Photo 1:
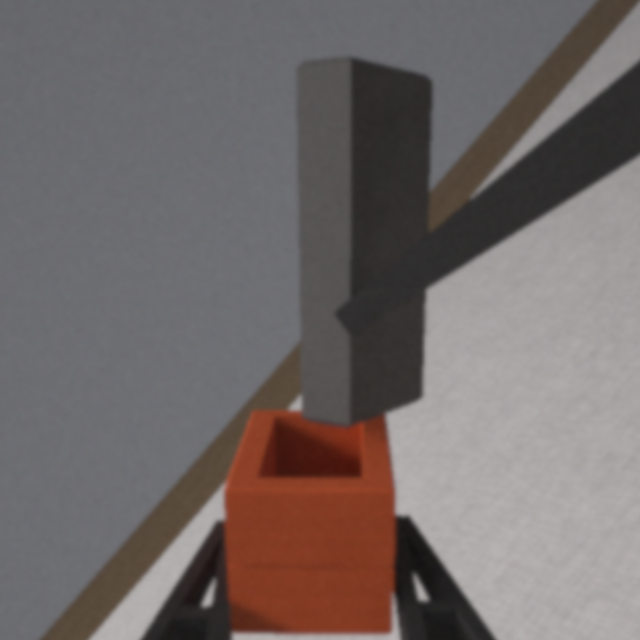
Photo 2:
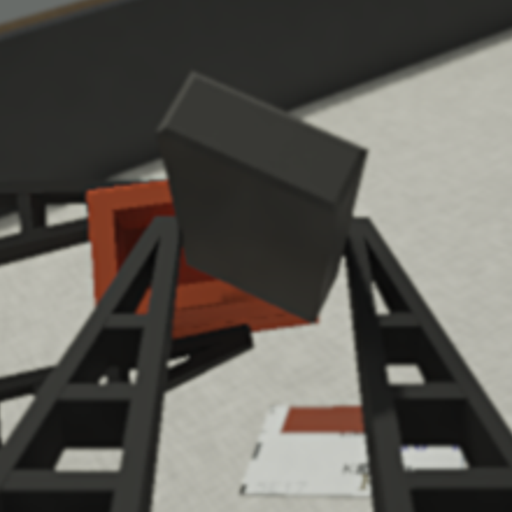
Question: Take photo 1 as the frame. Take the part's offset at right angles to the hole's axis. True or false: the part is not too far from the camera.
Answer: False
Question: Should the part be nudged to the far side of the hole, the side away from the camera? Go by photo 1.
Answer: No
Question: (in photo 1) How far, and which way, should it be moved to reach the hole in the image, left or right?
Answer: 8.3 mm left
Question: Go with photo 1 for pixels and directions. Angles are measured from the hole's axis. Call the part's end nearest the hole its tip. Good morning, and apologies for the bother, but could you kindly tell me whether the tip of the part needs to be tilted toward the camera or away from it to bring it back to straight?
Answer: Away
